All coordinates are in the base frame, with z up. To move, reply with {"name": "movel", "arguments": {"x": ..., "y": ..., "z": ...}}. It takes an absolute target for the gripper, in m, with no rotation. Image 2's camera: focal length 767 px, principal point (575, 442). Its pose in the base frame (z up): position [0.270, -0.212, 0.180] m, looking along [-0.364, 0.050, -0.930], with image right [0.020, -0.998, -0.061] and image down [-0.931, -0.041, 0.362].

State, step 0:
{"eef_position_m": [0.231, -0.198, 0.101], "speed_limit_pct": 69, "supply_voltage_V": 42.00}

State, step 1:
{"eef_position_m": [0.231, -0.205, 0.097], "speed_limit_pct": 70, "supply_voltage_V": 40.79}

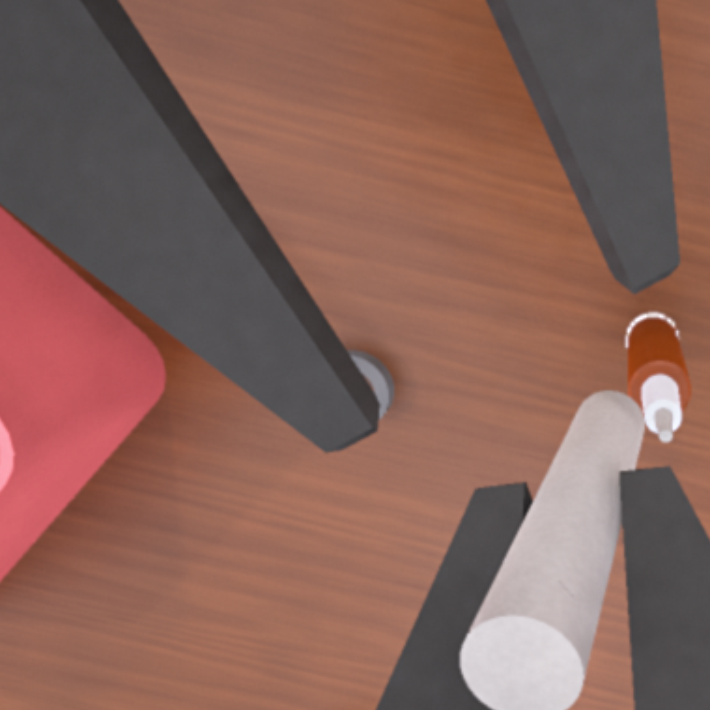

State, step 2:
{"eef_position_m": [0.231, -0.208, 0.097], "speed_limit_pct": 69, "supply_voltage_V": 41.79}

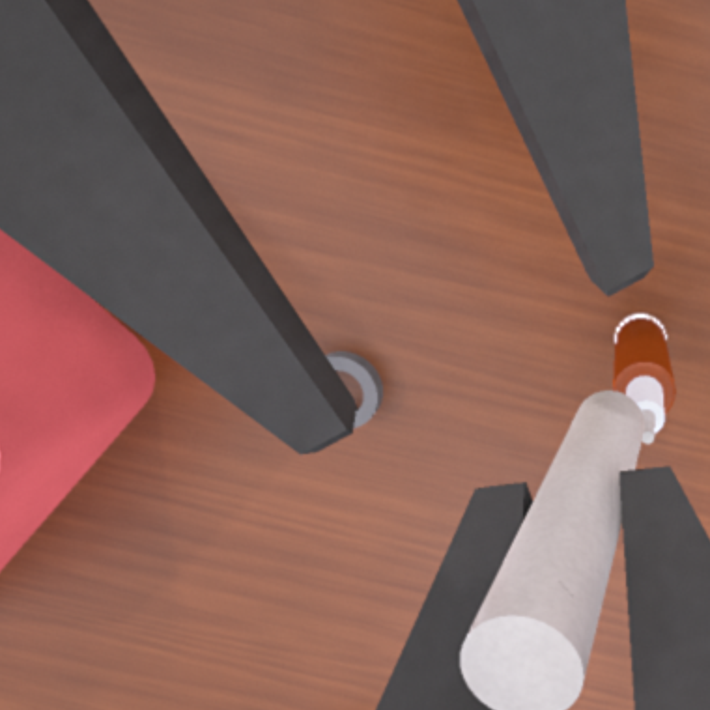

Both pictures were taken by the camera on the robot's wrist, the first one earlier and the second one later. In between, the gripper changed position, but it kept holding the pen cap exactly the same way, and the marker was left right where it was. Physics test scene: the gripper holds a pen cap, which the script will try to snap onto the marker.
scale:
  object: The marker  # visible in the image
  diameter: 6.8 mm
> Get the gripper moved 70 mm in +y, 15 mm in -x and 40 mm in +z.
{"name": "movel", "arguments": {"x": 0.216, "y": -0.138, "z": 0.137}}
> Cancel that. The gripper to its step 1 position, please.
{"name": "movel", "arguments": {"x": 0.231, "y": -0.205, "z": 0.097}}
